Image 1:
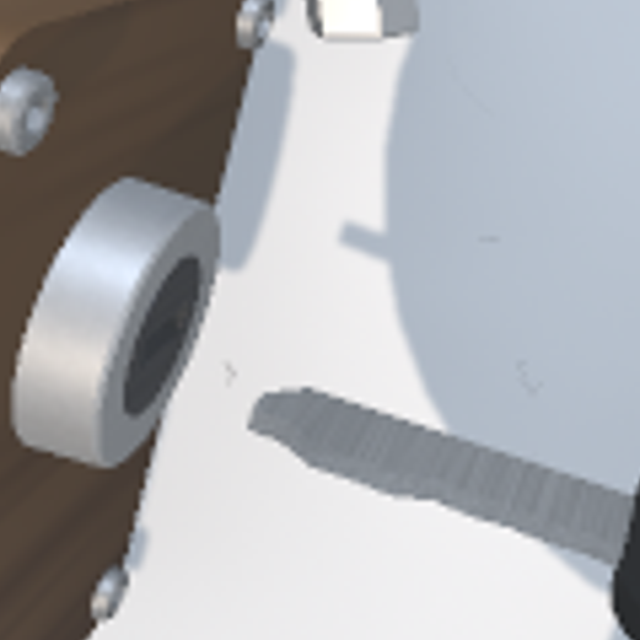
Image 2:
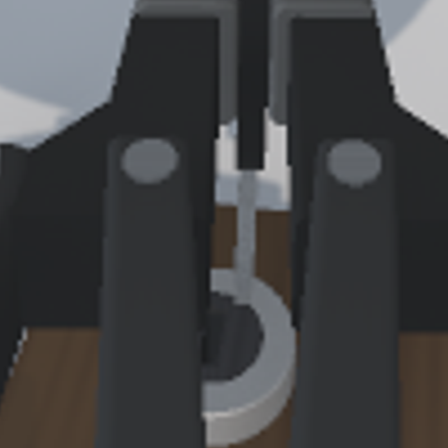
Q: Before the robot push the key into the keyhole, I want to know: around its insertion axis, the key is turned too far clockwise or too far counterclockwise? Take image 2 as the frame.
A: Too far counterclockwise
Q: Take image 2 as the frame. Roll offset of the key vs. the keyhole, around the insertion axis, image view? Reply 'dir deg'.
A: ccw 8
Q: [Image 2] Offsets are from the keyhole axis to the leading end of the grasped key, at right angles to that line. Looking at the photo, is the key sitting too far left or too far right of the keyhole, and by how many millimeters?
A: Too far right, 4.3 mm
